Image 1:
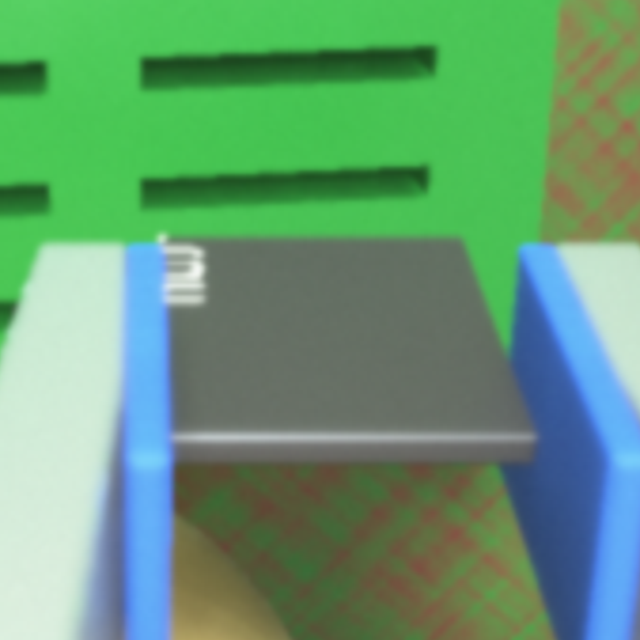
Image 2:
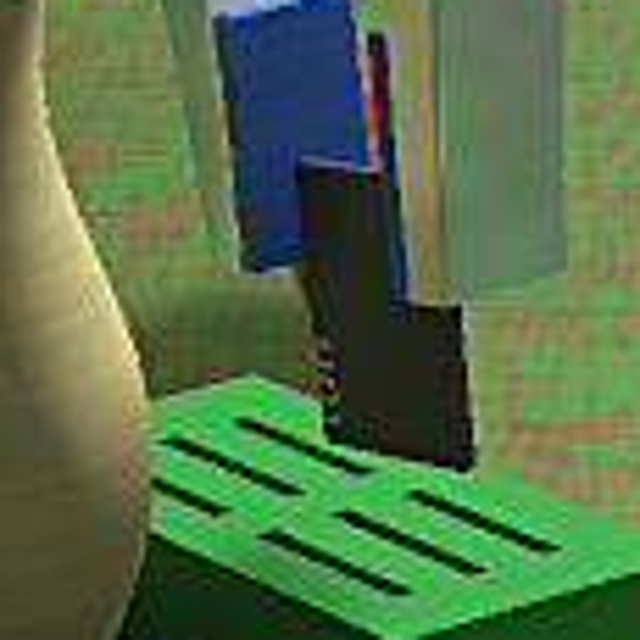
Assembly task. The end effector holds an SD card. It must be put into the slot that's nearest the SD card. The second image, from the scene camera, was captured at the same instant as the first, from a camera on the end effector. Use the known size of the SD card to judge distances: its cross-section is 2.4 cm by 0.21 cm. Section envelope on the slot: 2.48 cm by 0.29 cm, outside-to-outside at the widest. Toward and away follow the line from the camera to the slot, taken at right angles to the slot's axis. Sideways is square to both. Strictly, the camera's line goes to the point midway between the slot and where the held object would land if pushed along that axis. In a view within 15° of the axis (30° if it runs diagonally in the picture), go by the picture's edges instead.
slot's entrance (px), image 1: [285, 188]
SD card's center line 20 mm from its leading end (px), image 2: [380, 278]
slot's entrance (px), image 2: [407, 542]
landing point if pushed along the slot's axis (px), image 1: [284, 201]
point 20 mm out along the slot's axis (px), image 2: [410, 370]

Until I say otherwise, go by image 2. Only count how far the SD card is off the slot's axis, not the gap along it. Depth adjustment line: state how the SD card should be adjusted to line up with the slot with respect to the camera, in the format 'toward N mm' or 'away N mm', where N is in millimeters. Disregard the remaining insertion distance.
away 0.7 mm

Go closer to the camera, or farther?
Farther.
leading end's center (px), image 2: [399, 456]
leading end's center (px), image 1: [310, 246]
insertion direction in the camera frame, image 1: [-0.13, -0.40, 0.91]
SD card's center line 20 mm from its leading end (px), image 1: [333, 364]
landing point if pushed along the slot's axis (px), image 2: [398, 544]
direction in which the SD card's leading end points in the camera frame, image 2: [0.13, 0.93, 0.35]

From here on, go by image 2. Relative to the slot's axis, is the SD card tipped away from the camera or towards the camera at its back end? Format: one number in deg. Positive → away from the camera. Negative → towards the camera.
+4

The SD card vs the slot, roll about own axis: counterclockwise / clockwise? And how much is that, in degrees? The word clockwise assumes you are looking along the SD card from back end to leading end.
0 degrees

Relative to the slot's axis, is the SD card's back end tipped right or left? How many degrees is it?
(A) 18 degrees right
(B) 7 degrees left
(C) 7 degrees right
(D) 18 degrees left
B

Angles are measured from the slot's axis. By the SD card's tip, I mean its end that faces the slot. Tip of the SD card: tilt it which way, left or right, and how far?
7° to the left

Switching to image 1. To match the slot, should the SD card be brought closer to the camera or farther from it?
Closer

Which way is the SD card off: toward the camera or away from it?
Away from the camera, 1.0 mm.
